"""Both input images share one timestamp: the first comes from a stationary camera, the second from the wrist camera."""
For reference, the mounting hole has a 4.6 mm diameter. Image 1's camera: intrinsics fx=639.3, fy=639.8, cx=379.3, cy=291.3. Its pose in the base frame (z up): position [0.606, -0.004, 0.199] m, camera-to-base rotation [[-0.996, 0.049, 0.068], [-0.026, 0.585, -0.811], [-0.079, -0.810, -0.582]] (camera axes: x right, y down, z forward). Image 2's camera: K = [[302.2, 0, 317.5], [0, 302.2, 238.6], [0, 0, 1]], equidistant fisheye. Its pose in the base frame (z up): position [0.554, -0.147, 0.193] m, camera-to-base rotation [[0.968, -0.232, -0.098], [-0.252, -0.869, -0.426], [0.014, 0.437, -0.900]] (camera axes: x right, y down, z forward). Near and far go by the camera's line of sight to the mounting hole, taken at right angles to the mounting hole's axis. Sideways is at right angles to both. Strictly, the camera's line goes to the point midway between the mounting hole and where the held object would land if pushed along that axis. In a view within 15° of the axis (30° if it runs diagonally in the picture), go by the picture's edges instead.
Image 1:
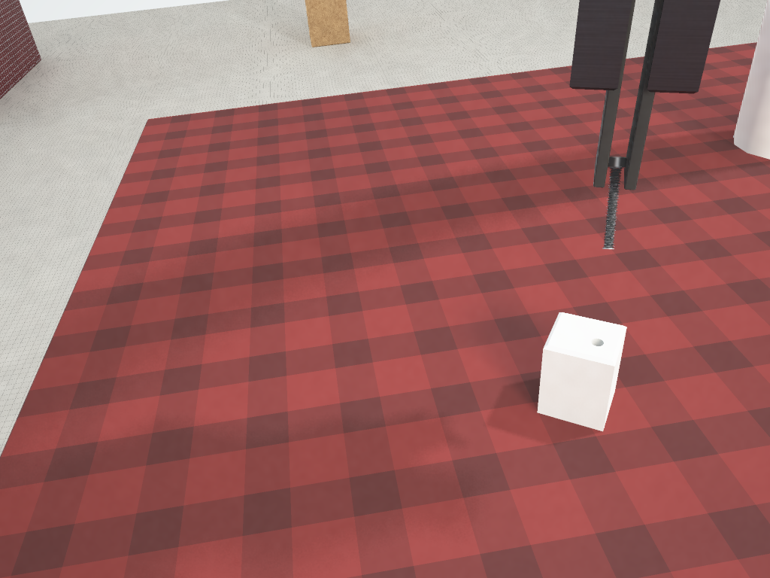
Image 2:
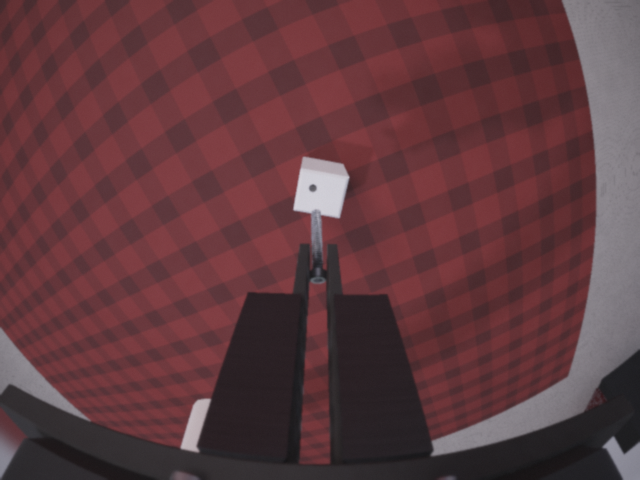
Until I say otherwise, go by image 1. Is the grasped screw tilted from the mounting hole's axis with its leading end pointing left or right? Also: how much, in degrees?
3° right

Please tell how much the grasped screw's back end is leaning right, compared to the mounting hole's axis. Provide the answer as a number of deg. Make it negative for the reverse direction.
-3

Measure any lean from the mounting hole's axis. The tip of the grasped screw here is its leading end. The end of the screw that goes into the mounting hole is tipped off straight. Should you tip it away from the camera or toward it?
away

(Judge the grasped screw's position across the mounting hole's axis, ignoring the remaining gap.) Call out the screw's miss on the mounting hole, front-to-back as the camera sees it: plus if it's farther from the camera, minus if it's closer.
-2.7 mm
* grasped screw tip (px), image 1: [608, 249]
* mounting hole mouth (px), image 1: [597, 342]
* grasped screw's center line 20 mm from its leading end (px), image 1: [613, 189]
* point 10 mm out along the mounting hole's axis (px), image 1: [600, 321]
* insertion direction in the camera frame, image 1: [0.08, 0.81, 0.58]
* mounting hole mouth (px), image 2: [312, 188]
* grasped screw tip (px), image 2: [316, 211]
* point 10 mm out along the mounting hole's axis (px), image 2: [312, 193]
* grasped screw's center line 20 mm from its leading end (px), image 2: [317, 254]
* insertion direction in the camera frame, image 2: [-0.01, -0.44, 0.90]
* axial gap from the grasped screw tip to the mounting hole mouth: 42.9 mm
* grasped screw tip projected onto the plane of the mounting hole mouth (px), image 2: [315, 183]
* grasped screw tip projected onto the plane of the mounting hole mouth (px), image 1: [593, 346]
